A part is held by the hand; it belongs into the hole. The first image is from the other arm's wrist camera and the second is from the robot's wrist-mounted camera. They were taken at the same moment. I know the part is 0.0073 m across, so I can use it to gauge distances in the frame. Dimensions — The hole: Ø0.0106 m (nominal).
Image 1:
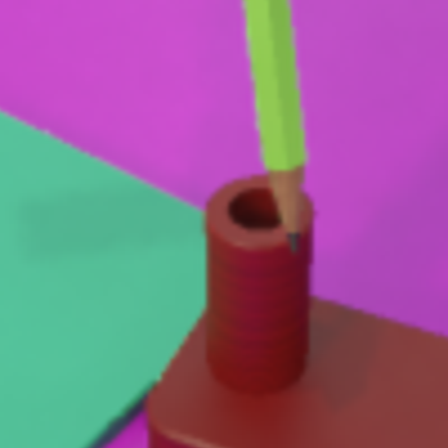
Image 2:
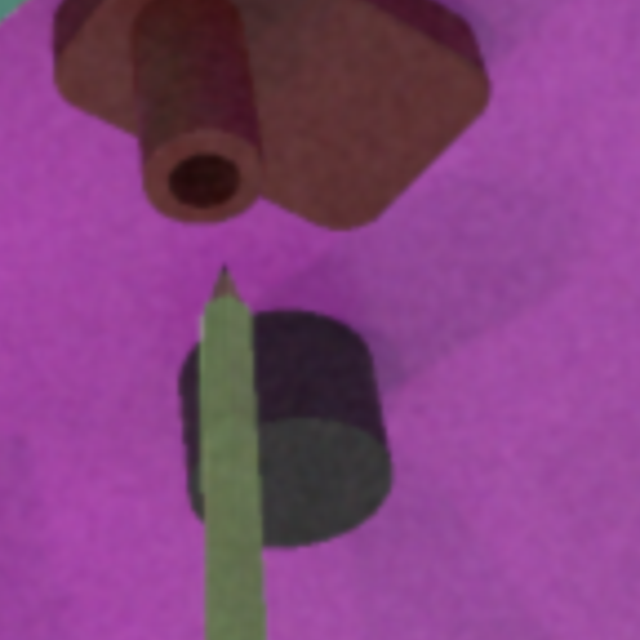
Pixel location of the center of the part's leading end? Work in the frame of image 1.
(295, 252)
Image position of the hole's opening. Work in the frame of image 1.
(259, 209)
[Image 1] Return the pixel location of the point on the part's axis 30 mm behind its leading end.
(274, 69)
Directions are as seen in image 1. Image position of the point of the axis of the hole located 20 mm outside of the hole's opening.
(261, 111)
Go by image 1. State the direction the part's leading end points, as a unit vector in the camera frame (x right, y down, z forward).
[0.15, 0.84, 0.52]
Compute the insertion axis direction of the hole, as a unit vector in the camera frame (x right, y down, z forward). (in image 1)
[0.04, 0.67, 0.74]
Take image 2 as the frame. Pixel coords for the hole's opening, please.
(204, 181)
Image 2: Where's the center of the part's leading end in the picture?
(224, 266)
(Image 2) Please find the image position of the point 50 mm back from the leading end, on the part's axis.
(230, 453)
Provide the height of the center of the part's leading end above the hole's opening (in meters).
0.0030 m
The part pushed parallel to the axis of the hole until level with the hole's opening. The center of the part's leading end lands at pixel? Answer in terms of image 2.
(222, 252)
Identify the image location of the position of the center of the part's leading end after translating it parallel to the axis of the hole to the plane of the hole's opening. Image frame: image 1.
(294, 266)
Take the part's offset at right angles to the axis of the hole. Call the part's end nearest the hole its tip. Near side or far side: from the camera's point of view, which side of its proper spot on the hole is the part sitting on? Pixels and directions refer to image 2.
Far side
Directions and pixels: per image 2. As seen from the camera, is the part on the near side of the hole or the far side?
far
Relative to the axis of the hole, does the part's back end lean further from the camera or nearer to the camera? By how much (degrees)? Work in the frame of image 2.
nearer, 17°
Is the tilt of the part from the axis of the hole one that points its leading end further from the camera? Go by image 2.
yes
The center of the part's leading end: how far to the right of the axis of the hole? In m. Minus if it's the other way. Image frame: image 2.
0.0013
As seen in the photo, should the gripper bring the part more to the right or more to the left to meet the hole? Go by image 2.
It should bring it more to the left.
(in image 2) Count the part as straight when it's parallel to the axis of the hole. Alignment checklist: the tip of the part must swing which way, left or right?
left
